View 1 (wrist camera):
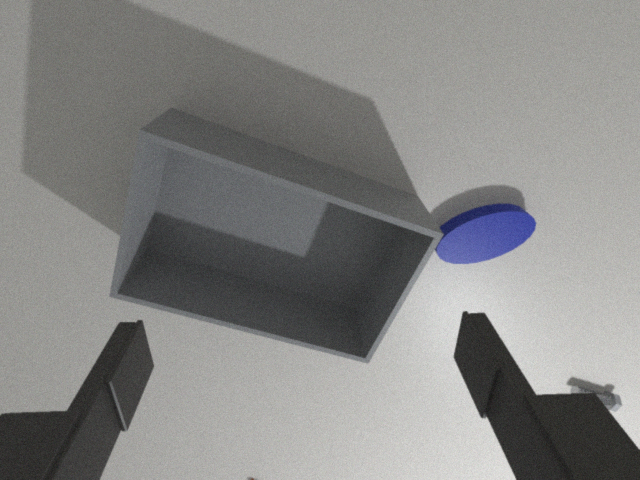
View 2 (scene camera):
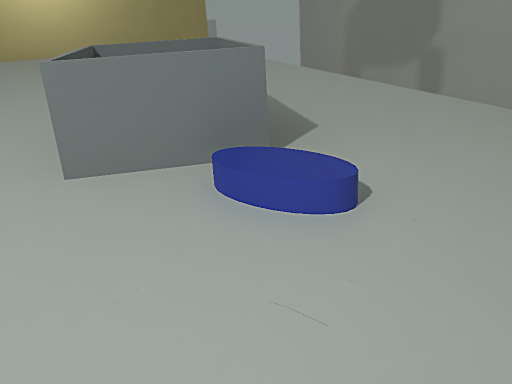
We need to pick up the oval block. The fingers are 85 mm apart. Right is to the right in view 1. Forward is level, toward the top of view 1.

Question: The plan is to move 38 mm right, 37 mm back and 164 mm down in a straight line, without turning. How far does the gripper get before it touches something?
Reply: About 130 mm
